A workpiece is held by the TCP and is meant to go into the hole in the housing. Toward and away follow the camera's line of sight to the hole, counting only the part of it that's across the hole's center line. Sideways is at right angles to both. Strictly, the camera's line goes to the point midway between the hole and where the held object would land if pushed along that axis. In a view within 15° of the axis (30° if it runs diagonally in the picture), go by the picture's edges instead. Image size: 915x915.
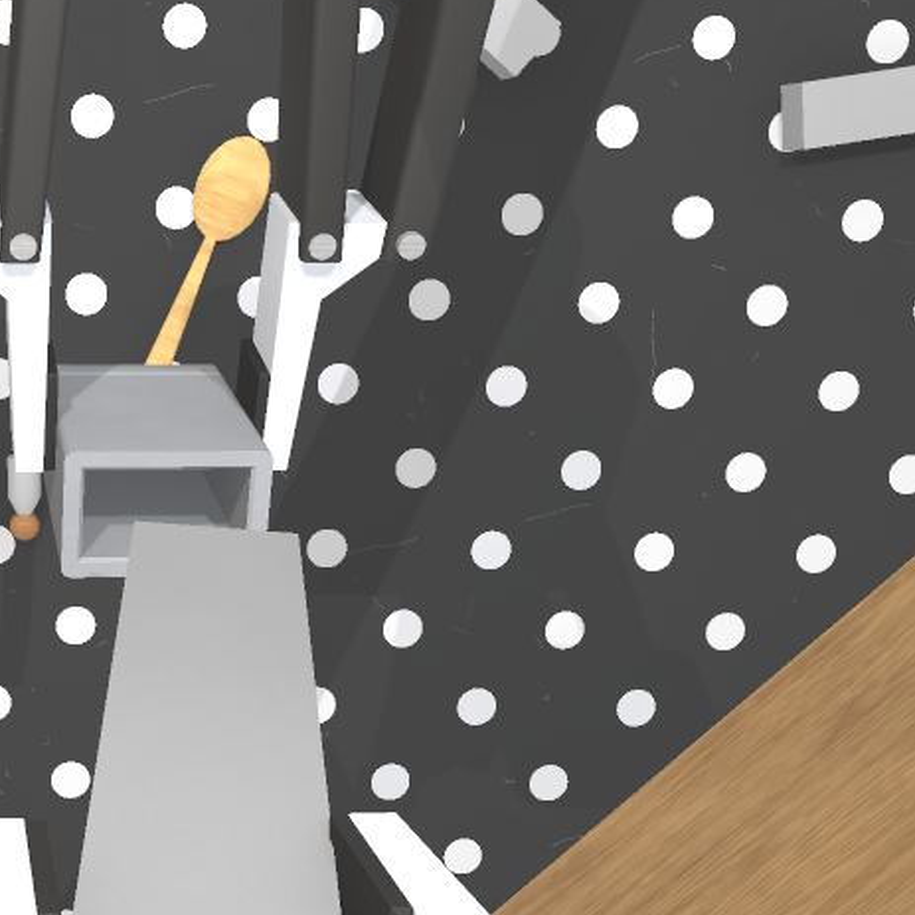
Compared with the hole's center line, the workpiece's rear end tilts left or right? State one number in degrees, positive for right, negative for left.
-11

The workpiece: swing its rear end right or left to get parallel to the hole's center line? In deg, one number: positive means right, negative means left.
11

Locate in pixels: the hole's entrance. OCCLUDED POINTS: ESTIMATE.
[165, 515]

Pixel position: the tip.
[212, 564]

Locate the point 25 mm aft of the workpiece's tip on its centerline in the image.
[210, 645]

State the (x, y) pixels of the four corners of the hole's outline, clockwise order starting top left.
[84, 471], [252, 470], [244, 558], [81, 559]

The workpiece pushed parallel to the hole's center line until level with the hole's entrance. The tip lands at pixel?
[188, 508]
